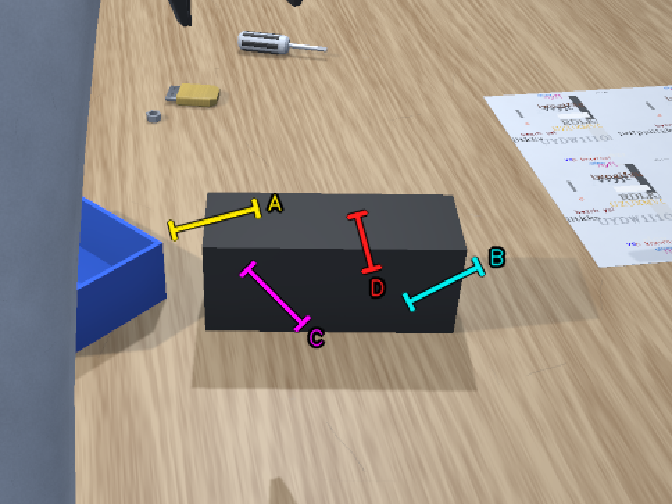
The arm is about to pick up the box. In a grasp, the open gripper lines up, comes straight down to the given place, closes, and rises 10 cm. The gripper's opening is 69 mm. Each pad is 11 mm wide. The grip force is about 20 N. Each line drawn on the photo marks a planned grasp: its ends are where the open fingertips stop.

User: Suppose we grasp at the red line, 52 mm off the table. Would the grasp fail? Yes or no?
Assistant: Yes
